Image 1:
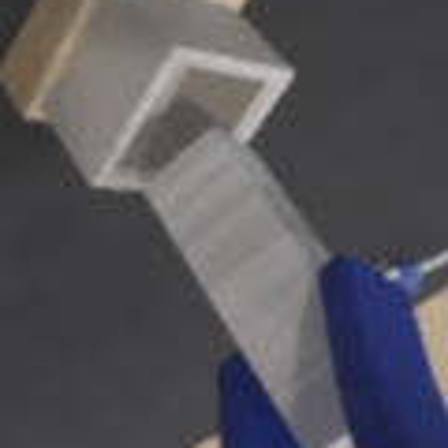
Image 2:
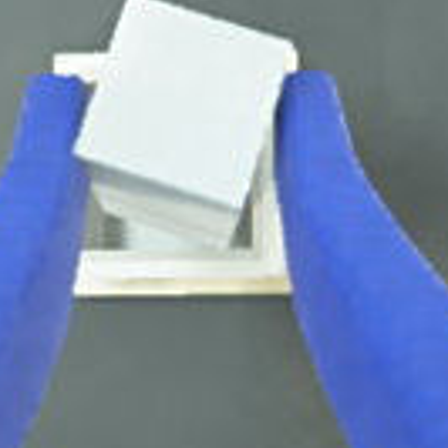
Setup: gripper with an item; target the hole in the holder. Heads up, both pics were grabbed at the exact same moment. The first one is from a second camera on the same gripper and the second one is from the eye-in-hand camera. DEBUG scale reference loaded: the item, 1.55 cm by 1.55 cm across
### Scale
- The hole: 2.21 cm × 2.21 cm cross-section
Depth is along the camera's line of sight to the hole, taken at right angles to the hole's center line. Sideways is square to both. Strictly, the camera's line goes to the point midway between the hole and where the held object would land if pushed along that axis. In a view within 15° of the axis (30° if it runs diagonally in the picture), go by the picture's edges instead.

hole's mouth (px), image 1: [195, 129]
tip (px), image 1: [198, 168]
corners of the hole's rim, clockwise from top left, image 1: [181, 68], [272, 86], [207, 180], [117, 174]
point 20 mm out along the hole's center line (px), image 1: [259, 210]
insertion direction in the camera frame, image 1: [-0.47, -0.67, 0.57]
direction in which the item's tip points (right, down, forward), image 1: [-0.47, -0.75, 0.46]
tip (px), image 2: [184, 170]
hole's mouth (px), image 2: [164, 162]
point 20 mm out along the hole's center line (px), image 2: [143, 151]
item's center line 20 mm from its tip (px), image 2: [184, 146]
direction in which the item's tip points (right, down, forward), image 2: [0.01, 0.32, 0.95]
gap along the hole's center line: 6.4 mm
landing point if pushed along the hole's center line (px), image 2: [189, 173]
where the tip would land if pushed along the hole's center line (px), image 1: [180, 143]
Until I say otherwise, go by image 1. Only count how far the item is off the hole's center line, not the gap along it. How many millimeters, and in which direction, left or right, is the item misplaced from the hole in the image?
3.6 mm, left
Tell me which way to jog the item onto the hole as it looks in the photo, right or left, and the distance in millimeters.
Right, 3.6 millimeters
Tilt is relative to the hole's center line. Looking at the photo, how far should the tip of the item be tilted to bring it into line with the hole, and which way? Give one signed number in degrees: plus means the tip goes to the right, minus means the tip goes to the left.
-3°
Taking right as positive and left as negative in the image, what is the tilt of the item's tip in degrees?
3°
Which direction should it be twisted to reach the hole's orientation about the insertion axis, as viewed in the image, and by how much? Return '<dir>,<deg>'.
counterclockwise,19
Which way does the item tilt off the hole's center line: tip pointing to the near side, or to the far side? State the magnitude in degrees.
7 degrees to the near side
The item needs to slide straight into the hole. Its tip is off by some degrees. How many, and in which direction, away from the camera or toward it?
7 degrees, toward the camera.
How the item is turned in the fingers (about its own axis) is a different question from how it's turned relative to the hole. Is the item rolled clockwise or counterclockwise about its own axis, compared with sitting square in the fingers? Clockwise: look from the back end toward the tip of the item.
clockwise
